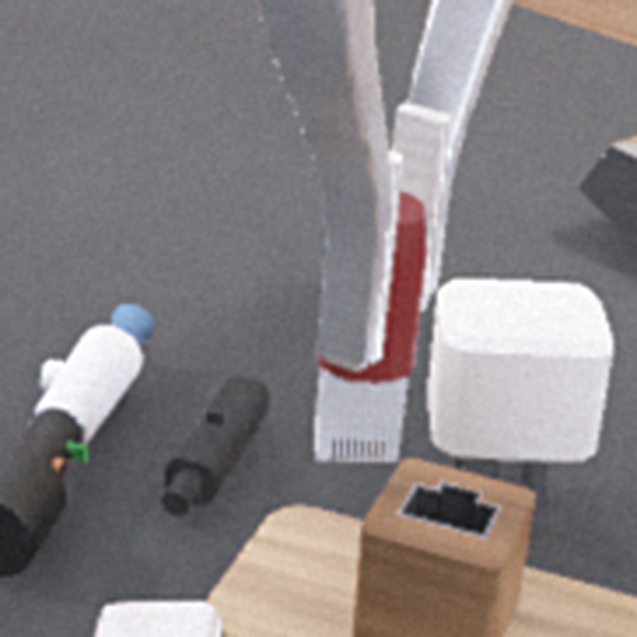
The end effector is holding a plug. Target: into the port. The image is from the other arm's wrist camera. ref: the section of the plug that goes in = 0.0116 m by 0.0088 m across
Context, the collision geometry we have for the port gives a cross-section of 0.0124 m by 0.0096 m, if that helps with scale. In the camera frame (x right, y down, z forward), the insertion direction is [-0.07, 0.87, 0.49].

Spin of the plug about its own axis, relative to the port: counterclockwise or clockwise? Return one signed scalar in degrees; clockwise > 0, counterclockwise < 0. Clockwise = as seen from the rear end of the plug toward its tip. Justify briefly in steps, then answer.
Across its tip, its midline runs from (315, 447) to (395, 450)
Matched to the port, that would run from (318, 438) to (392, 460)
So it's rolled about 25° counterclockwise
=> -25
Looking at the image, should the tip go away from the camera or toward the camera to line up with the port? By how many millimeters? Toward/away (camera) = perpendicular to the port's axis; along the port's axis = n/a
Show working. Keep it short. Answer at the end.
Tip at (355, 449), port at (449, 510)
Gap along the axis ≈ 5.8 mm
Pushed straight in, it lands at (353, 481)
Its miss has a component of 20.0 px away from the camera
Scale that way ≈ 4.12 px/mm
Offset = 20.0 / 4.12 = 4.9 mm
=> toward, 4.9 mm
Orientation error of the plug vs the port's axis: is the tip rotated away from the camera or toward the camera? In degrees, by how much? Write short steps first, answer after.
If it were straight, the plug would be seen about 55° from end-on
It's seen about 55° from end-on
Its rear end leans 55 - 55 = 0°
=> 0°
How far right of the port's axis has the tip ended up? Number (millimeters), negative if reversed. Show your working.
Tip at (355, 449), port at (449, 510)
Gap along the axis ≈ 5.8 mm
Pushed straight in, it lands at (353, 481)
Its miss has a component of 98.8 px left
Scale that way ≈ 6.9 px/mm
Offset = 98.8 / 6.9 = 14.3 mm
=> -14.3
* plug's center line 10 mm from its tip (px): (361, 391)
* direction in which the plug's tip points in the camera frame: [-0.10, 0.86, 0.50]
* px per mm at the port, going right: 7.0
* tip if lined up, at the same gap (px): (453, 477)
